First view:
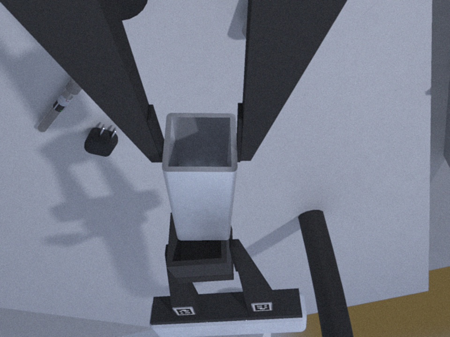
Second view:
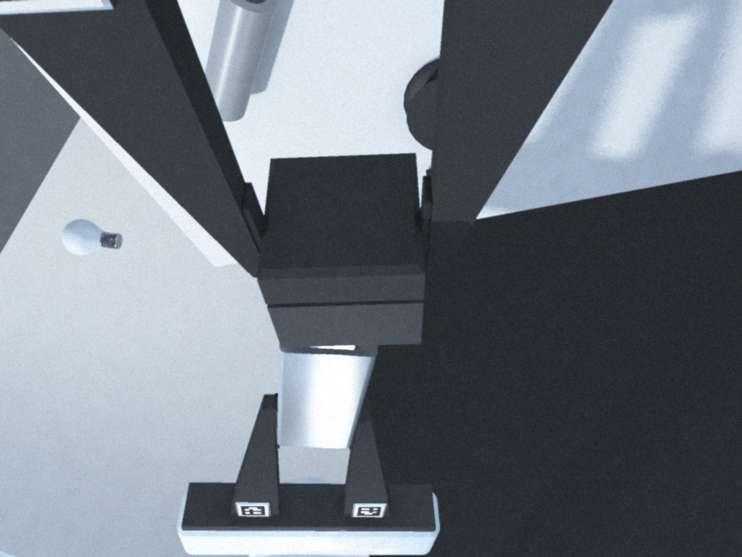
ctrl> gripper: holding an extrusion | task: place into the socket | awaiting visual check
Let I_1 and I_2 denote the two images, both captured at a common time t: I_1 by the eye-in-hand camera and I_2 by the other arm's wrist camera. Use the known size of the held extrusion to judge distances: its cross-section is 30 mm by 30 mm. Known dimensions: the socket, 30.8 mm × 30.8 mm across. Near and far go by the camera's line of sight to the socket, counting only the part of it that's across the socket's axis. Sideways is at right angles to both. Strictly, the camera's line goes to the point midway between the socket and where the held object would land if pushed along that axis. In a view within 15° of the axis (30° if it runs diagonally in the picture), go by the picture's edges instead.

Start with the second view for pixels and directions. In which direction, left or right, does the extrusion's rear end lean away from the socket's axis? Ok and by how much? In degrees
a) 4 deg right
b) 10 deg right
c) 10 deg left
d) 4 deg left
c
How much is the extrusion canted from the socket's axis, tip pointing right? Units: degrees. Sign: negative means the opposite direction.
10
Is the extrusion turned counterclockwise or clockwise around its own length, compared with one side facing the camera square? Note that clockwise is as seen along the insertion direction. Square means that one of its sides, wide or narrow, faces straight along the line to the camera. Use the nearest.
Clockwise
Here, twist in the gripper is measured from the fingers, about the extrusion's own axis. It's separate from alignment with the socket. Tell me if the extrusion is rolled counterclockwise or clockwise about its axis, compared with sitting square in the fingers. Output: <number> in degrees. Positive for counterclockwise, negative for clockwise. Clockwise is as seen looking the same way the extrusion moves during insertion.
0
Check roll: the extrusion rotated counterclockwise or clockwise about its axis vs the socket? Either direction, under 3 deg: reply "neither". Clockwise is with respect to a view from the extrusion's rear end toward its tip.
neither
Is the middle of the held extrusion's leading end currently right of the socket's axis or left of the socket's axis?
Left
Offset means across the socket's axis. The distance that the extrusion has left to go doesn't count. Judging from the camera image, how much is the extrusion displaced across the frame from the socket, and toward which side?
8 mm toward the left
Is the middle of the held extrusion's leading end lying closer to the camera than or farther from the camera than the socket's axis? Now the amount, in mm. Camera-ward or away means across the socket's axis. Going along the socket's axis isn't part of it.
Farther, 5 mm
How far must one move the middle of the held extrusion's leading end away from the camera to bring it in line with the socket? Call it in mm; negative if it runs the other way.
-5
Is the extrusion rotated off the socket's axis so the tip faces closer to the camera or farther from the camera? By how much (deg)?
Farther, 1 deg
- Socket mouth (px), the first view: (197, 236)
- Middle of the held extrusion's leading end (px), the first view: (203, 216)
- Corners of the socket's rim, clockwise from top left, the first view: (175, 216), (220, 212), (221, 258), (172, 261)
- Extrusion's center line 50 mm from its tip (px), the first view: (201, 172)
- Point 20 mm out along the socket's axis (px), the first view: (190, 222)
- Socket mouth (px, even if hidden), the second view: (351, 287)
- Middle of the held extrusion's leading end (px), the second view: (329, 313)
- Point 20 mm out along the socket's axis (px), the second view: (355, 321)
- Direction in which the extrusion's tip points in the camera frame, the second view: [0.13, -0.59, -0.80]
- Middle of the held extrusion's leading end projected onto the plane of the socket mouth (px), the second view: (322, 277)
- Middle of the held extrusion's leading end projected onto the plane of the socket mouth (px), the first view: (210, 230)
